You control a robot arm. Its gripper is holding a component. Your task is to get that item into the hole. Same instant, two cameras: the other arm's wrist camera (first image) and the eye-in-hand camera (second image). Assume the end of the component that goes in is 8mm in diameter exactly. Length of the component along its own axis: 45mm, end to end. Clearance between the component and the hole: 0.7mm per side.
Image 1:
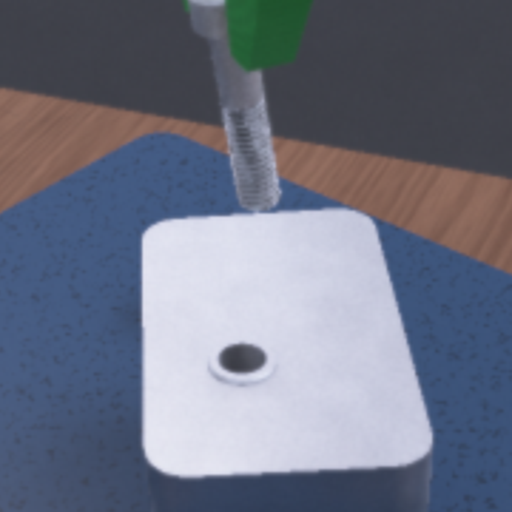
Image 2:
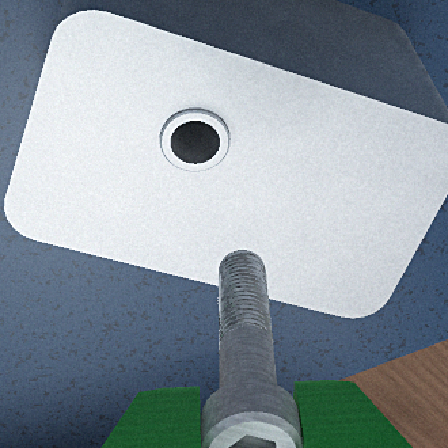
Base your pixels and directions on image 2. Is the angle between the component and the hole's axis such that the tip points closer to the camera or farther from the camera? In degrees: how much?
farther, 7.9°
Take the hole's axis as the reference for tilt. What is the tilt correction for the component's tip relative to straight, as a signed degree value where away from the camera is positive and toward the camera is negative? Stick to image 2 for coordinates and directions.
-7.9°
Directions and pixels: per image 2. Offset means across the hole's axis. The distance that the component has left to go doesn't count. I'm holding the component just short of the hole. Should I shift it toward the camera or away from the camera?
I should shift it toward the camera.
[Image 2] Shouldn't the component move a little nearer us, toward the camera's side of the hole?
Yes
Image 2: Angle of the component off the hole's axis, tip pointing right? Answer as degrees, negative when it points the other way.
1.3
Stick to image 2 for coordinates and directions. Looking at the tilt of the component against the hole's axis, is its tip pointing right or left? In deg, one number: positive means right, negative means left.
1.3
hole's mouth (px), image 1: (242, 358)
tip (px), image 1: (259, 199)
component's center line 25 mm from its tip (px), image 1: (240, 86)
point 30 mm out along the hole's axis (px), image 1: (236, 227)
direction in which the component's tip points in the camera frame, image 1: [0.21, 0.78, 0.59]
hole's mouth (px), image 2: (195, 142)
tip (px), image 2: (241, 269)
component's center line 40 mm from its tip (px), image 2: (250, 428)
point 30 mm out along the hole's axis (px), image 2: (197, 233)
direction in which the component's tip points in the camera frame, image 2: [-0.08, -0.38, 0.92]
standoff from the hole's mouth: 29.8 mm
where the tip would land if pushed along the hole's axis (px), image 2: (233, 176)
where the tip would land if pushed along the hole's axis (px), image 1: (263, 327)
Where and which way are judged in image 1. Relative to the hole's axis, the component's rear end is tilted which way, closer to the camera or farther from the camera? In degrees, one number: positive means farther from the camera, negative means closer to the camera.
-4.6
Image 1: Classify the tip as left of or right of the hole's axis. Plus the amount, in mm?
right, 4.3 mm
